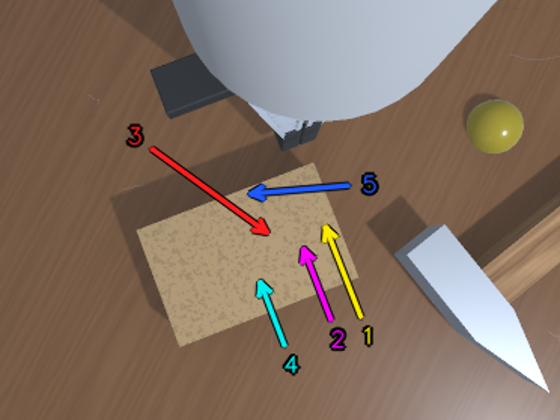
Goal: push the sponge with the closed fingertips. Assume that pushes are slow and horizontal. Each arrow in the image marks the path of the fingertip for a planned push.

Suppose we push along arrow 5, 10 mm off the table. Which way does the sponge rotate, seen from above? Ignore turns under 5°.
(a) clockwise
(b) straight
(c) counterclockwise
c
